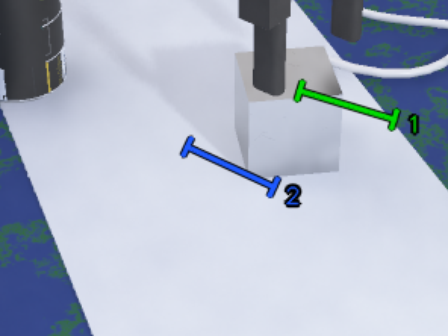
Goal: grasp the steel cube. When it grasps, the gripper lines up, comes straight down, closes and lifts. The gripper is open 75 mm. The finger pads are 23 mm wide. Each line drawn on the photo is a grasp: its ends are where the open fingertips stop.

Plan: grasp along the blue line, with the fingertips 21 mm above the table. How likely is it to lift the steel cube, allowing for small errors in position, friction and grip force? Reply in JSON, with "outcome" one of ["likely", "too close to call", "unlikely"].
{"outcome": "unlikely"}
